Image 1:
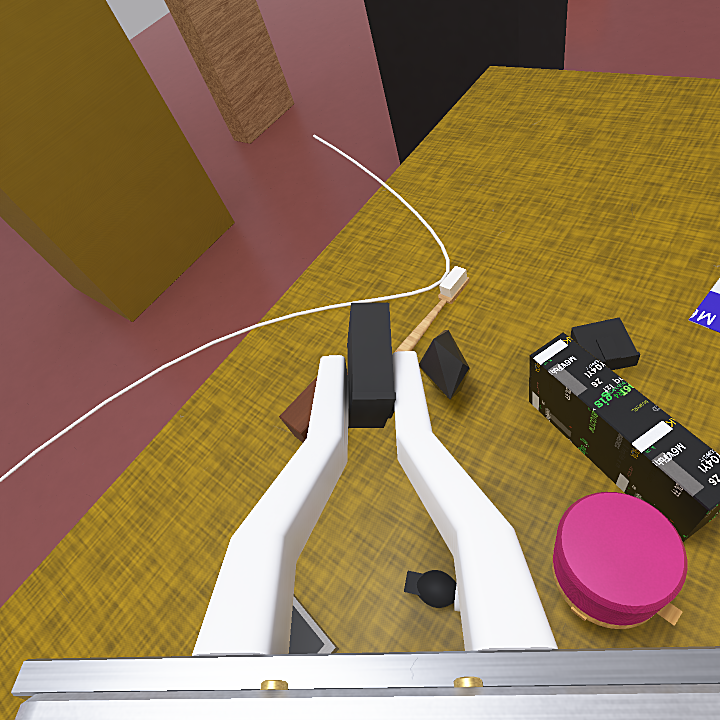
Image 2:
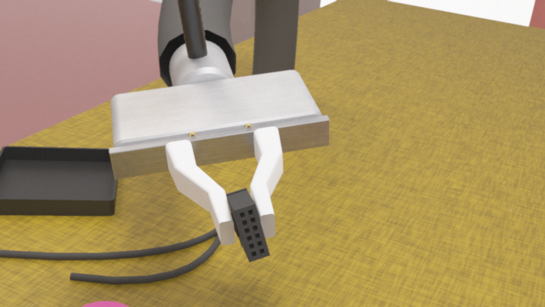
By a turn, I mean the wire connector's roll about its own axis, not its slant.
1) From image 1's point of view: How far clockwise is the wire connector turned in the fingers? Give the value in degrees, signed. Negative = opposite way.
8
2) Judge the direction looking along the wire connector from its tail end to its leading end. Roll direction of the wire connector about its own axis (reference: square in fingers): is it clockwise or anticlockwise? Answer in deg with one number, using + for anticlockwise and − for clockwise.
-8
